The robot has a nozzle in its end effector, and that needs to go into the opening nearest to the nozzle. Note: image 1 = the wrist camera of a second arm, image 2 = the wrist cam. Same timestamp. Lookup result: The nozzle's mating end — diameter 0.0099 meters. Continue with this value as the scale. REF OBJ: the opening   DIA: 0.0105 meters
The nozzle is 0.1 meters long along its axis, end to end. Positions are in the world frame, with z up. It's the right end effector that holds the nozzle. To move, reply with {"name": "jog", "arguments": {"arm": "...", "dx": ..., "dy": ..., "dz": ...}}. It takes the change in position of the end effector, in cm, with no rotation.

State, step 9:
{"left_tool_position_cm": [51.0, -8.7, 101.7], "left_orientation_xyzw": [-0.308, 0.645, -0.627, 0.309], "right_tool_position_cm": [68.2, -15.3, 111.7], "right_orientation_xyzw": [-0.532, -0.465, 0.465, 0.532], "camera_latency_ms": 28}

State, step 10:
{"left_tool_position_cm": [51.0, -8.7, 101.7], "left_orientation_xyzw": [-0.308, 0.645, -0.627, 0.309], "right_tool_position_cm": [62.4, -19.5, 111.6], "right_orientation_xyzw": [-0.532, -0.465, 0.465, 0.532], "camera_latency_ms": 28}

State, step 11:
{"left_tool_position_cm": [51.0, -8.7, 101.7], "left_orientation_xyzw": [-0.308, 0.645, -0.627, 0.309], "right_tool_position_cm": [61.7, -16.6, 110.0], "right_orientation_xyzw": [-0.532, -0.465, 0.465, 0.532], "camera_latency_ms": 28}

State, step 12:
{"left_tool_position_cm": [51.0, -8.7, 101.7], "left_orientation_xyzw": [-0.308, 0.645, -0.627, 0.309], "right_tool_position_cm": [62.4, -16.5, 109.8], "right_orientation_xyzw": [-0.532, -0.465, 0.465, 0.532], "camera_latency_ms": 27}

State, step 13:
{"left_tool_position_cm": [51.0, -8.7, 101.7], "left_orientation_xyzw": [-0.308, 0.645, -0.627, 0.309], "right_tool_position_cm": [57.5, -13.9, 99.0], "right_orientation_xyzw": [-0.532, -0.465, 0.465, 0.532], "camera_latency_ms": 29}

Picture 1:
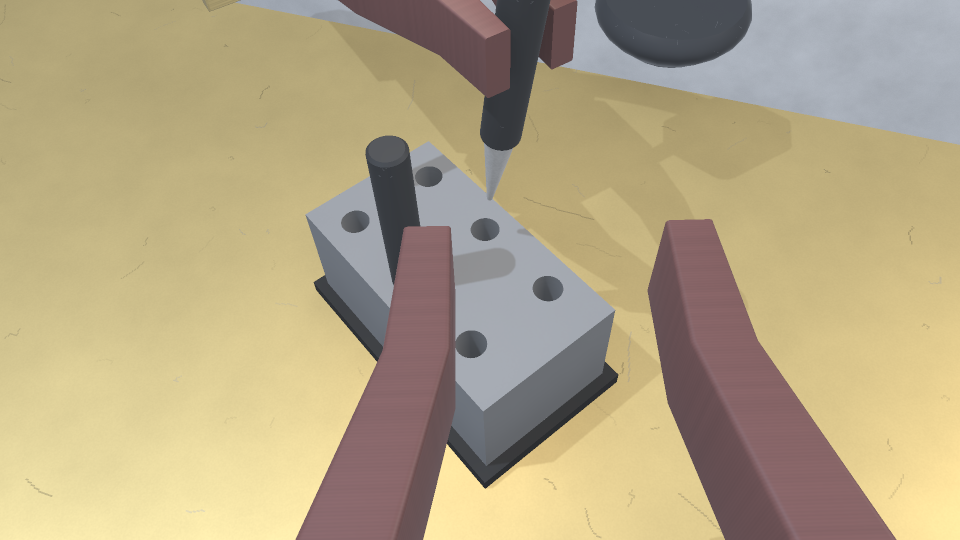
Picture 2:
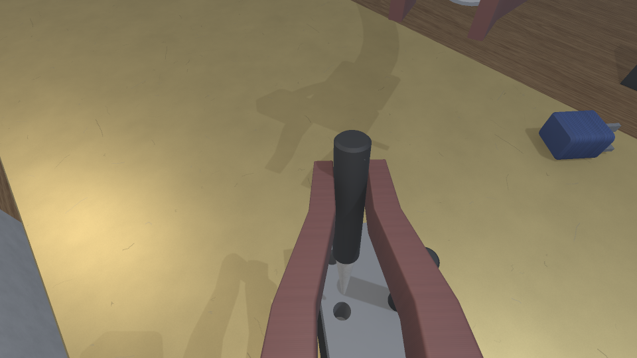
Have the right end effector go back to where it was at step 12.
{"name": "jog", "arguments": {"arm": "right", "dx": 4.9, "dy": -2.6, "dz": 10.8}}

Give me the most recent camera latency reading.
29 ms
